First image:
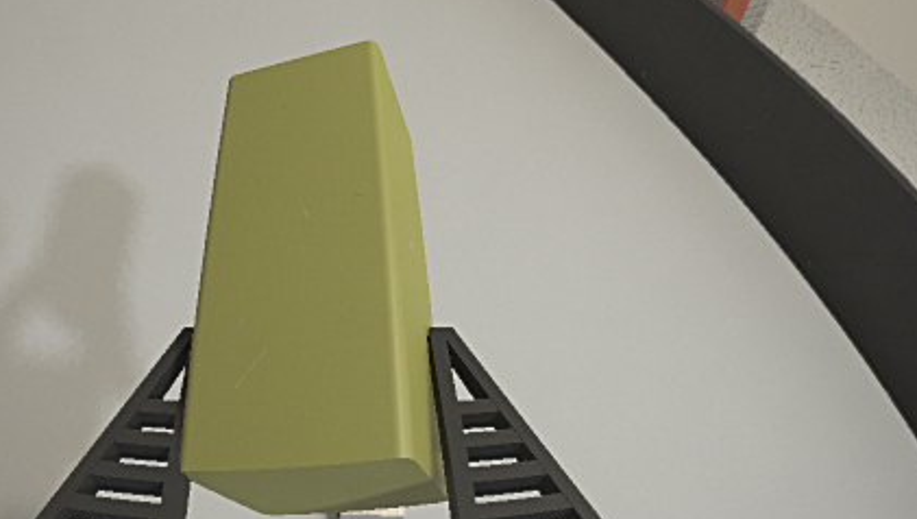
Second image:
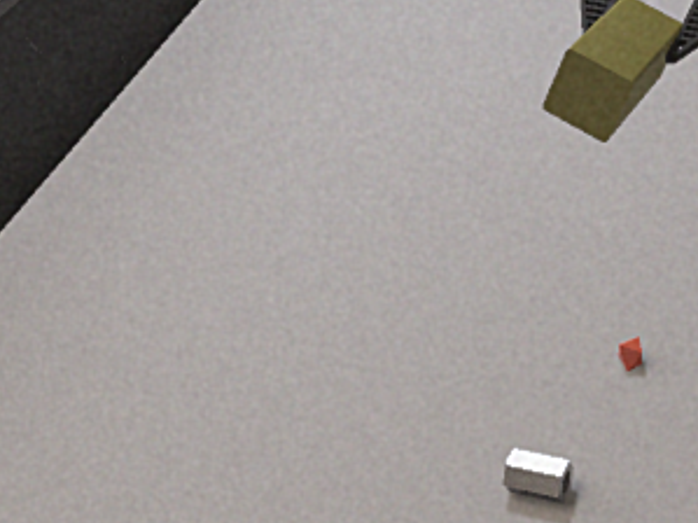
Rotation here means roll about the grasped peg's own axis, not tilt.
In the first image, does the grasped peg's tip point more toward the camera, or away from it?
away
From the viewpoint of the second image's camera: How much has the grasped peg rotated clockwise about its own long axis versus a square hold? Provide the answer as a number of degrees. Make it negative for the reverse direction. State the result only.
19
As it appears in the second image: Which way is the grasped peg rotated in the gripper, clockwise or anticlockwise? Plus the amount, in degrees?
19 deg clockwise
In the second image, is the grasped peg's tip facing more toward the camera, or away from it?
toward
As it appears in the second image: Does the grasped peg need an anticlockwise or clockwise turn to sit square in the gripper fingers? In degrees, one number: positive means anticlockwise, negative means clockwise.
19
